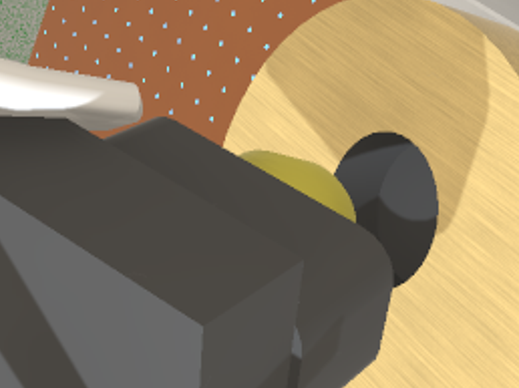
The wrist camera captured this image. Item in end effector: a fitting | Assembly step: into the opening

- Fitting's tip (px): (314,208)
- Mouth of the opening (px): (379,211)
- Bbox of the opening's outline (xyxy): [326, 131, 438, 290]
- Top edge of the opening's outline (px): (384,131)
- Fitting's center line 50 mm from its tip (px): (107,335)
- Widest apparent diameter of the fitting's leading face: 105 px
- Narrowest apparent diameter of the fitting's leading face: 70 px
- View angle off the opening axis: 46 degrees
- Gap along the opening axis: 22.8 mm
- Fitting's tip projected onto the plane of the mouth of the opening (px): (397,214)
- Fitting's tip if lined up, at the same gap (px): (296,205)
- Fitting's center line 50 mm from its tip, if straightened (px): (61,191)
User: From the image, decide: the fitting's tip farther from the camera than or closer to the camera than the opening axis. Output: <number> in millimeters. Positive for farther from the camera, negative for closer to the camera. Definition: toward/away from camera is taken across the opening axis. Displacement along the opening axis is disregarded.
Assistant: -5.6
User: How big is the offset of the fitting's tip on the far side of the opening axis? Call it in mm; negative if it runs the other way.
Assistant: -5.6
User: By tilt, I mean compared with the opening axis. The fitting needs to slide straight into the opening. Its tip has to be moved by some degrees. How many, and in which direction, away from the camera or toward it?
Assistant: 8 degrees, toward the camera.
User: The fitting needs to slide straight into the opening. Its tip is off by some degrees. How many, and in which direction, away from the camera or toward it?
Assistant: 8 degrees, away from the camera.
